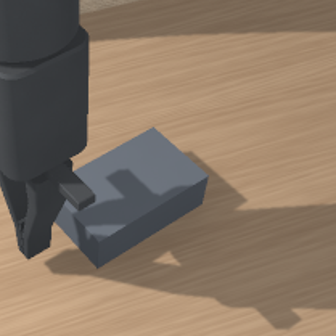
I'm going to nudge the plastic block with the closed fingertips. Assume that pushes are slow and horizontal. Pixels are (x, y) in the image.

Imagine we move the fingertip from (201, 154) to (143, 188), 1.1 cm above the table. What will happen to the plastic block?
It slides along with almost no turn.
